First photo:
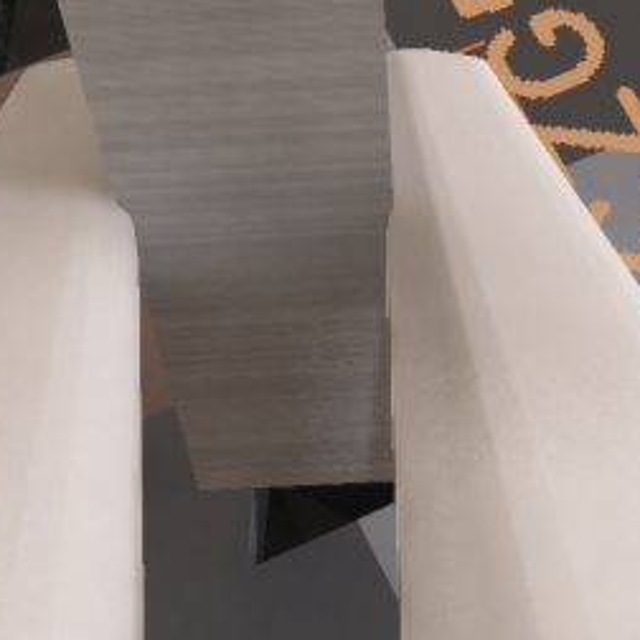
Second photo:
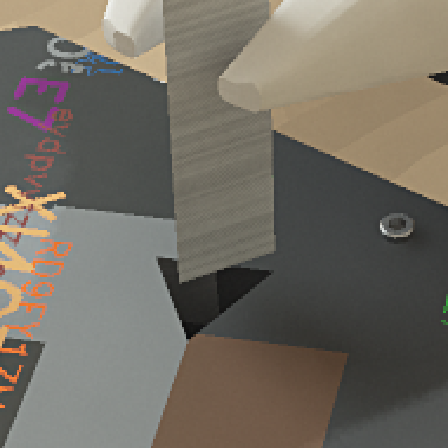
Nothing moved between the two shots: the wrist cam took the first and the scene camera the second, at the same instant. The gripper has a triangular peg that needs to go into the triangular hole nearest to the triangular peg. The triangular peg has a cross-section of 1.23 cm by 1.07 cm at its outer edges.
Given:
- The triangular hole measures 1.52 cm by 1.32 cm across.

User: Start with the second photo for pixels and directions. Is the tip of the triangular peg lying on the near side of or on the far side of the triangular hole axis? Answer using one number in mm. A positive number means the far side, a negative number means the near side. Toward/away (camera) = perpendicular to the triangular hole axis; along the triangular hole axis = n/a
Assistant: -0.6
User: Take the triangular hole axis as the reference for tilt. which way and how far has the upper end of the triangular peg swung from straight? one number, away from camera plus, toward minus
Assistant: -3°
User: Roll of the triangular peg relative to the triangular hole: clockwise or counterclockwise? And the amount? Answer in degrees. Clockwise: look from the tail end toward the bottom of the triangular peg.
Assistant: Clockwise, 23°
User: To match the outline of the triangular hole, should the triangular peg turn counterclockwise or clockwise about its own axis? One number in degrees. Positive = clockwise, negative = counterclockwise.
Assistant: -23
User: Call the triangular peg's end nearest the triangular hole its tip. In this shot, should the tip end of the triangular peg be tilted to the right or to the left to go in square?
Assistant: It should be tilted to the right.
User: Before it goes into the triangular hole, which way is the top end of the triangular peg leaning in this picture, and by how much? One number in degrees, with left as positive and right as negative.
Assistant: -2°
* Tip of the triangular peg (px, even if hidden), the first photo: (302,434)
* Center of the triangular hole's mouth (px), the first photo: (327,459)
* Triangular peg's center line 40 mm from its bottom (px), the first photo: (250,113)
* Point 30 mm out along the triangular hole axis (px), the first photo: (336,262)
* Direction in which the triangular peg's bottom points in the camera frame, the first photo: [0.00, 0.39, 0.92]
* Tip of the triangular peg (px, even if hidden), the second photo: (215,251)
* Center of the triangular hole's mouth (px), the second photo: (205,289)
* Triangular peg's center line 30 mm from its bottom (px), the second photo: (207,70)
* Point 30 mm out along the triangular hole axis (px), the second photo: (186,104)
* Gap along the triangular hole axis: 6.7 mm
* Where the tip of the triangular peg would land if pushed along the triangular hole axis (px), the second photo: (219,290)
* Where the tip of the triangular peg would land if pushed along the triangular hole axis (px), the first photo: (302,471)
